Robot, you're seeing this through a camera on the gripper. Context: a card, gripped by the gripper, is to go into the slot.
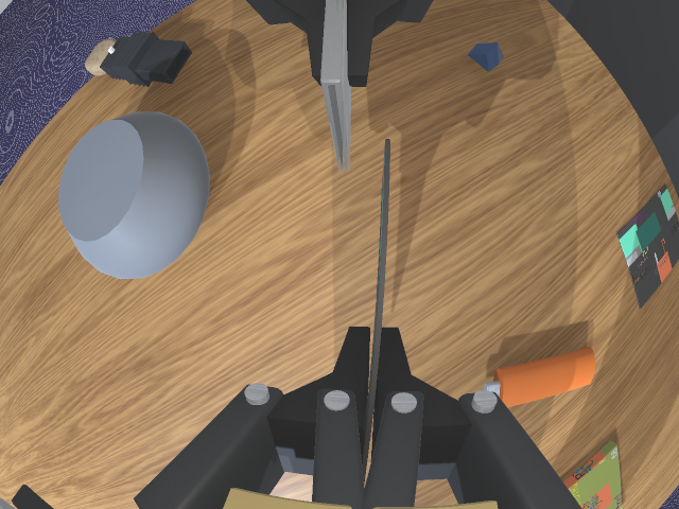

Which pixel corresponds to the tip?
(384, 172)

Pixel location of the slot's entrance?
(339, 140)

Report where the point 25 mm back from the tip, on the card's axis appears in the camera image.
(380, 271)

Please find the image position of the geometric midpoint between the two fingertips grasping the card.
(372, 358)

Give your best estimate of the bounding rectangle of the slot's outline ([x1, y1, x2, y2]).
[328, 87, 345, 170]

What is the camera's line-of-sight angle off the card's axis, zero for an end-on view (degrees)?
78

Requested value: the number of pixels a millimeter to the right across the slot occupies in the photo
3.8

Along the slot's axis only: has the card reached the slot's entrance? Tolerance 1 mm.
No

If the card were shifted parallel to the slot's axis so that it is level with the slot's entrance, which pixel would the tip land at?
(384, 139)

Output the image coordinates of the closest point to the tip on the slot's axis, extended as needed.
(338, 173)

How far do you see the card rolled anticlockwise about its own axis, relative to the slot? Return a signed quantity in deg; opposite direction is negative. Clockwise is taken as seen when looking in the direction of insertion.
3

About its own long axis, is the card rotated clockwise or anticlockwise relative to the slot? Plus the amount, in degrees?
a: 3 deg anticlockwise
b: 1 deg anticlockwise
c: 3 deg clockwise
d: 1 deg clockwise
a

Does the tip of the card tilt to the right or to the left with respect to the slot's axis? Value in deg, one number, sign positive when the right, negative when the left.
1

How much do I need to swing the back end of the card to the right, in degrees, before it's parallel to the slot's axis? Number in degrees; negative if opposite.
1

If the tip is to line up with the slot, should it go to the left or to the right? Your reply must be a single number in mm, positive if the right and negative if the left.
-11.7

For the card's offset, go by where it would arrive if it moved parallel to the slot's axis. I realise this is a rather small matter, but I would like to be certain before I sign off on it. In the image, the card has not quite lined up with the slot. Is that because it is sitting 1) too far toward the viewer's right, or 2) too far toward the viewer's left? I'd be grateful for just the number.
1

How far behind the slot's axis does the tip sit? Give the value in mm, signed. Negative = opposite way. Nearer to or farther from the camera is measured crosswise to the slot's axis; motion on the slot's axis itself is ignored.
-1.5

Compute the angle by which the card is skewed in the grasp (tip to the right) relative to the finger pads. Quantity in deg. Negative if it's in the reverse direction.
2

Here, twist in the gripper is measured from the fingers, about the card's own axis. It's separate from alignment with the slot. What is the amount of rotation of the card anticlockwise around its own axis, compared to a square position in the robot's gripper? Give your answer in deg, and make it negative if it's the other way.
0

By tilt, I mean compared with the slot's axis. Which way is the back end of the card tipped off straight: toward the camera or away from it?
The back end is tipped away from the camera.

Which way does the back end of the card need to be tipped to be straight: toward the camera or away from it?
The back end needs to be tipped toward the camera.

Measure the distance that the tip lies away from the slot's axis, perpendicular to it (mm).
11.8
